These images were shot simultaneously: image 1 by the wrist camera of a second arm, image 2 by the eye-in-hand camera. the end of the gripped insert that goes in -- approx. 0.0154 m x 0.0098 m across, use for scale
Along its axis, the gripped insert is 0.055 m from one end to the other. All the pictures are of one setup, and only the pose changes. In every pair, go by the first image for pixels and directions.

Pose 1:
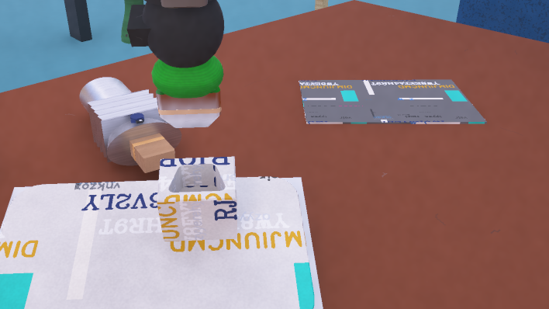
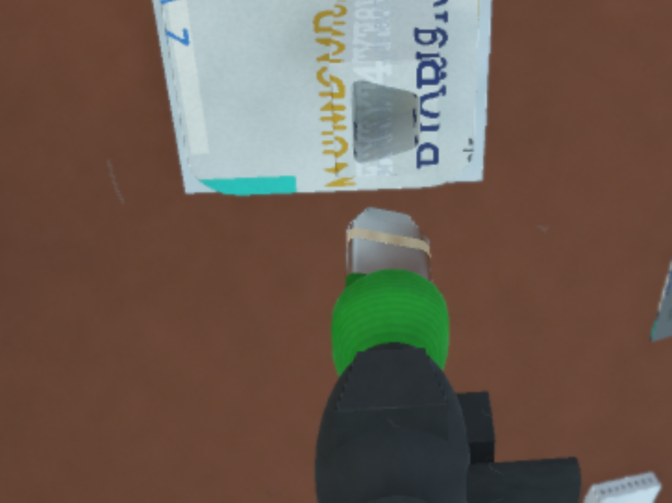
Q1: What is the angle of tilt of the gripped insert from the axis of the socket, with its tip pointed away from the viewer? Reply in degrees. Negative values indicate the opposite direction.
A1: 0

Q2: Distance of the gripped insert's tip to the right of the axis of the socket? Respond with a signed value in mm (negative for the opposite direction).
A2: 0.0

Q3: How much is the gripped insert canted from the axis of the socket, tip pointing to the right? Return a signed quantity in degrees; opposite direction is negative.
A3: 0

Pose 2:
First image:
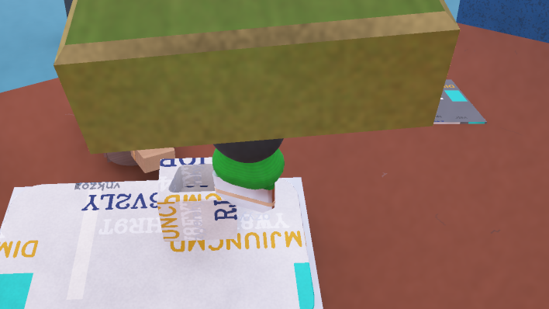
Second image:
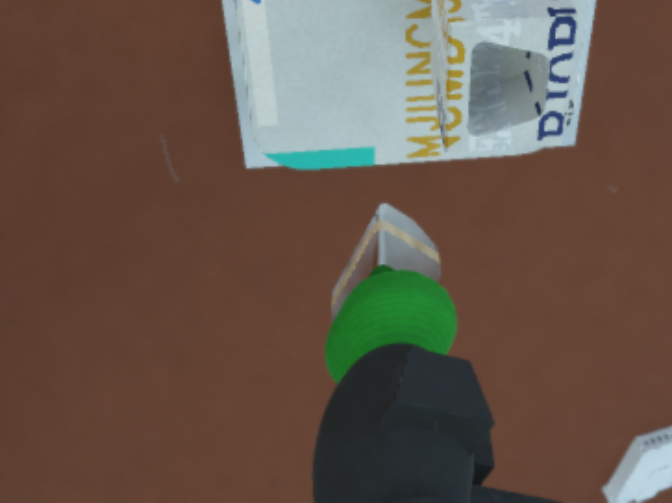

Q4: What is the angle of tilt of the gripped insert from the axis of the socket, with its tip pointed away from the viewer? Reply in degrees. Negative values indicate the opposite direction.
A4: +2

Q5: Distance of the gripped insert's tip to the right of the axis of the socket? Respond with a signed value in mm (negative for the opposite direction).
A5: +14.5

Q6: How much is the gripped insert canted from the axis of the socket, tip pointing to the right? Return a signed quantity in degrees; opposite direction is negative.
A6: +4

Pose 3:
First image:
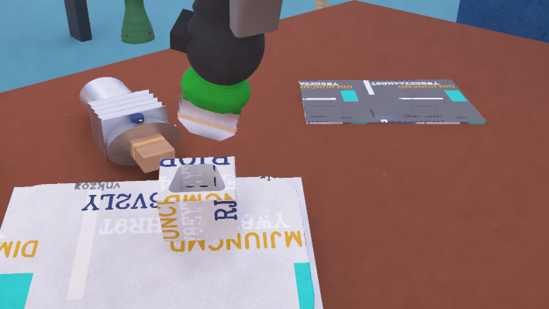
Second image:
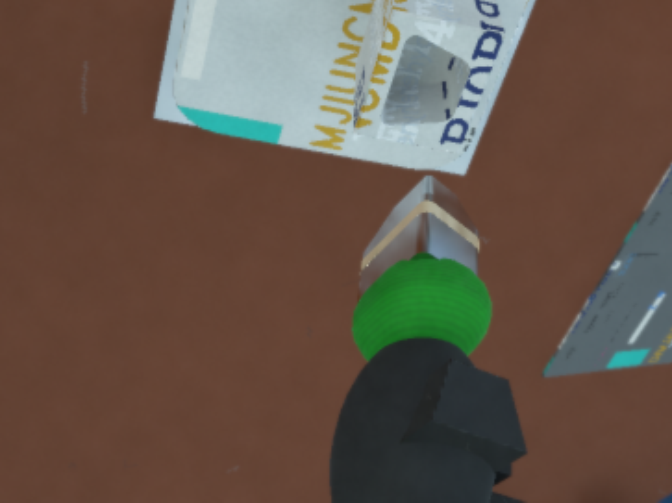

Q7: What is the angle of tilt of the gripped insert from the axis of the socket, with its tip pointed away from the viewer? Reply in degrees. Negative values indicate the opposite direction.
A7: +4

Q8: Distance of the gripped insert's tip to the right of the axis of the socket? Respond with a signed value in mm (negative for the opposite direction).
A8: +3.9

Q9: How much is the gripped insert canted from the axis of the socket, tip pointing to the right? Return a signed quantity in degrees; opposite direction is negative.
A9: -10

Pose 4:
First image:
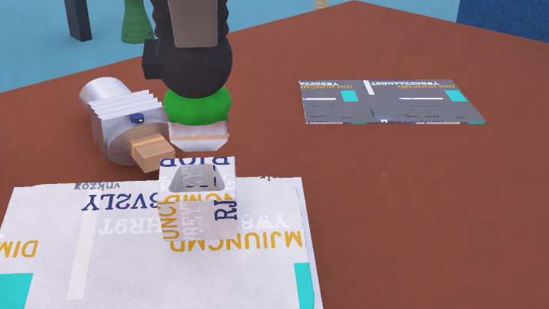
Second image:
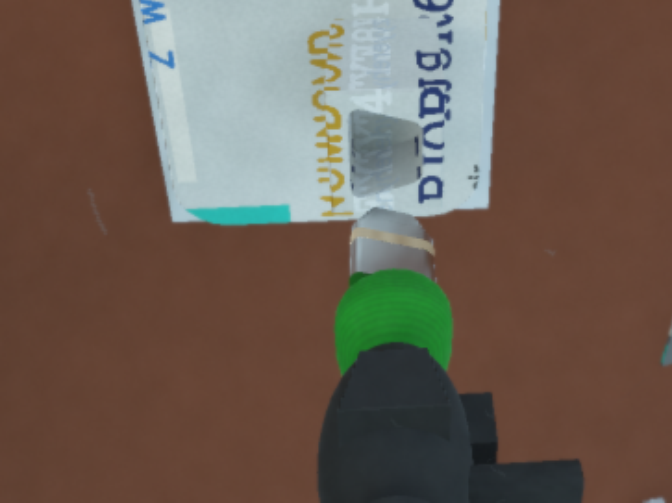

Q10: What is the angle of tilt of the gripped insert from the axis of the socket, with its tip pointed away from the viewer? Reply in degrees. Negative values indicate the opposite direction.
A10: +1

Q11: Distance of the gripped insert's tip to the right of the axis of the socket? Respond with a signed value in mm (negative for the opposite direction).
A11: +1.8

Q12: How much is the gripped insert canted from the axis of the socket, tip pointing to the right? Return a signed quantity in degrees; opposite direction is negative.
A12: 0
